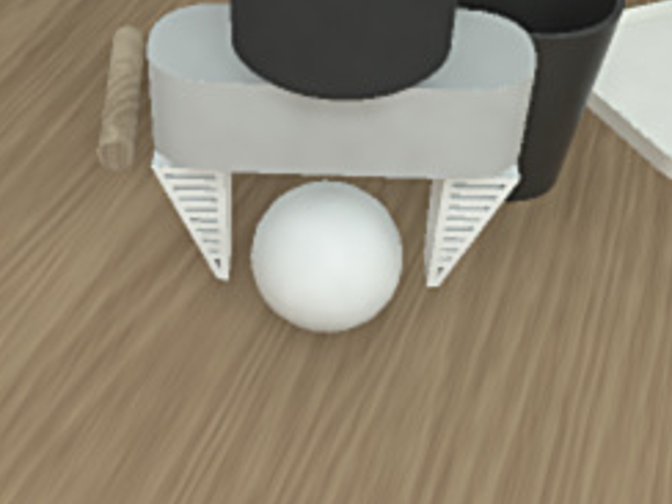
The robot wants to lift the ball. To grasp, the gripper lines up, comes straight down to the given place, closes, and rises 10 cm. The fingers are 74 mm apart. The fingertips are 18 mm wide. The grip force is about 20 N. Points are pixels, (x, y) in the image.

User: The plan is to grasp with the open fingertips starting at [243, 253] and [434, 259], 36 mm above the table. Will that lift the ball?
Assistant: Yes
